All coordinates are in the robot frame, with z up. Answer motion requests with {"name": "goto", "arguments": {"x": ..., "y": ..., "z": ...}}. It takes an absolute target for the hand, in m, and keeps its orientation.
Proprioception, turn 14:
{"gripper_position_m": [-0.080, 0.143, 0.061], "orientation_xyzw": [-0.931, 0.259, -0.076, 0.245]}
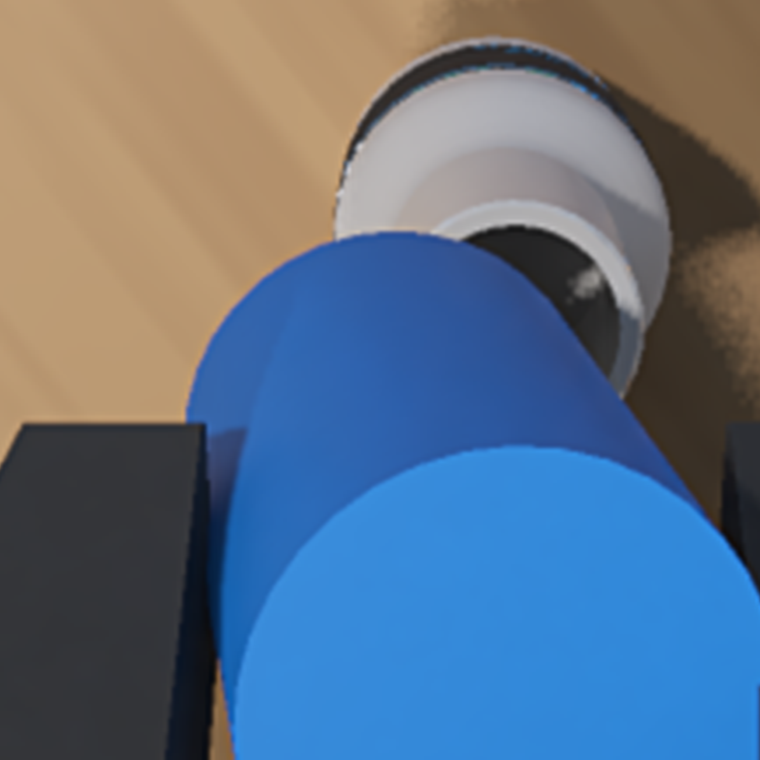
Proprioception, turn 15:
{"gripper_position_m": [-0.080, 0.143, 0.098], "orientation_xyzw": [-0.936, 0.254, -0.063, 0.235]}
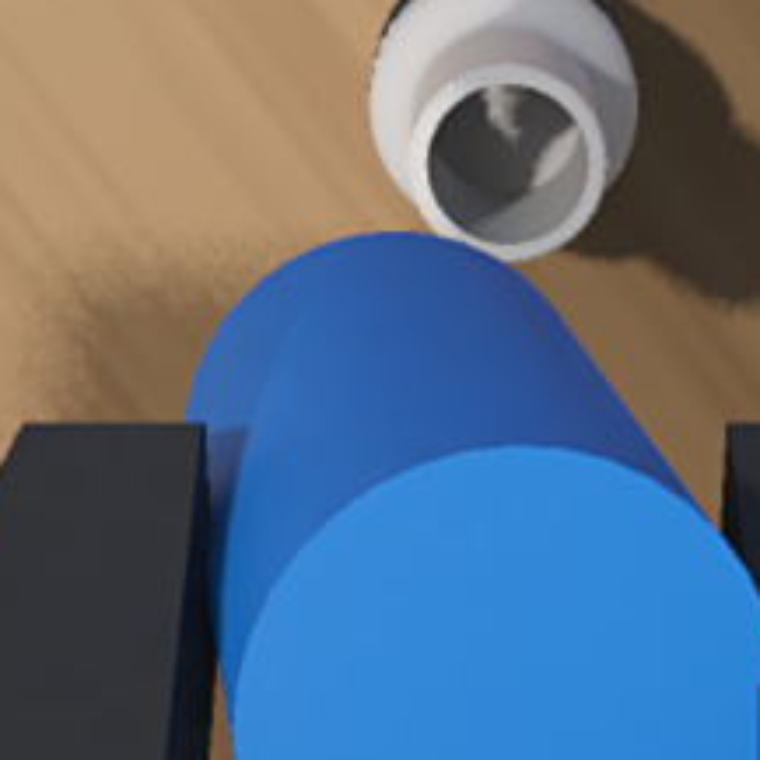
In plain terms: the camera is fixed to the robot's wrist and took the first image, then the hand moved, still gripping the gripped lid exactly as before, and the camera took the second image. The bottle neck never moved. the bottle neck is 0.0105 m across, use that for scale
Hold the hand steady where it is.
{"name": "goto", "arguments": {"x": -0.080, "y": 0.143, "z": 0.098}}
